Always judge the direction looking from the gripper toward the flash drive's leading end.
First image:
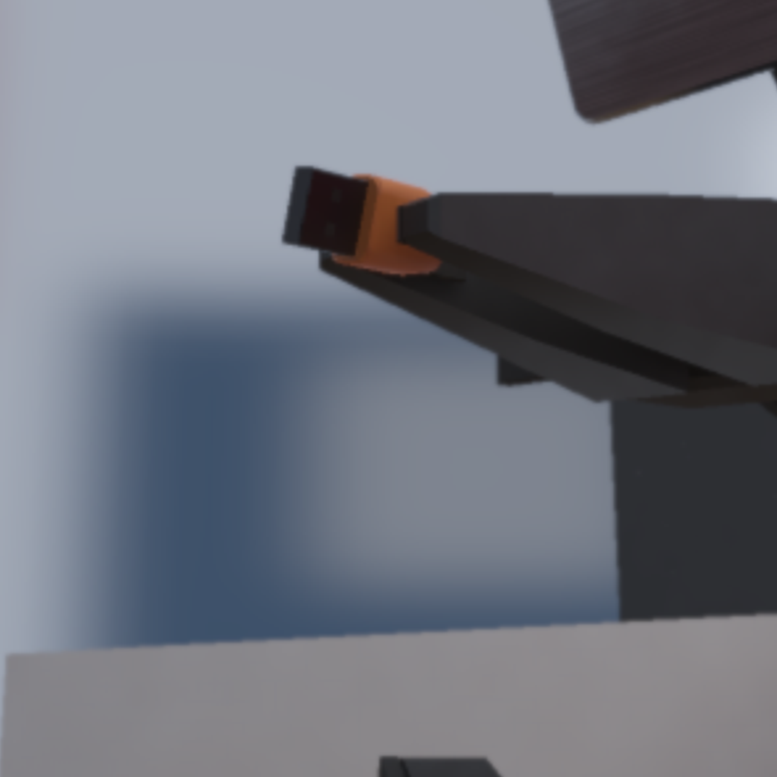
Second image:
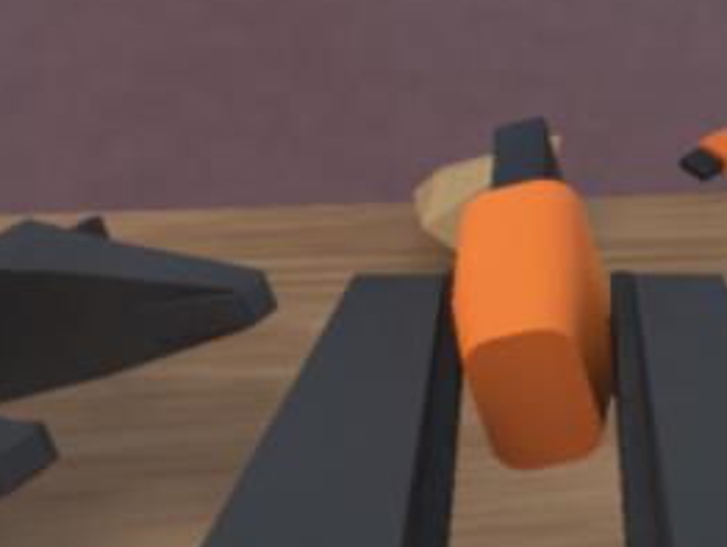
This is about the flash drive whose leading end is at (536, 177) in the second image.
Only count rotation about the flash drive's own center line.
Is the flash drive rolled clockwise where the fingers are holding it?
no
